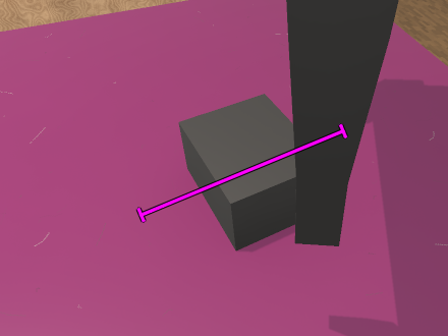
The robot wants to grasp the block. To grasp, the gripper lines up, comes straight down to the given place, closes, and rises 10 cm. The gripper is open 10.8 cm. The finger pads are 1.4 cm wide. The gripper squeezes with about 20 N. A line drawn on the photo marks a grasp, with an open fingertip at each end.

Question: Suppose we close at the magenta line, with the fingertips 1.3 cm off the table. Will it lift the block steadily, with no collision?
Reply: Yes.
